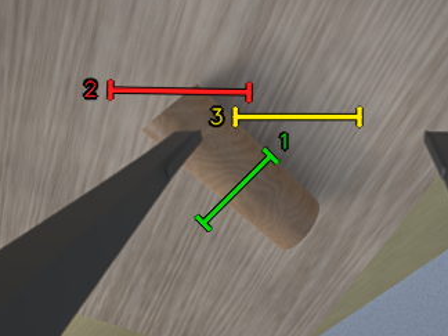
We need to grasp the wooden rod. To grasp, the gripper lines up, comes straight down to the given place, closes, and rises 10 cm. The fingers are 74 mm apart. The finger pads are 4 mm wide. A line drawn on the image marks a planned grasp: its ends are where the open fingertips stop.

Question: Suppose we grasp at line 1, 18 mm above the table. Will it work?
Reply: Yes.
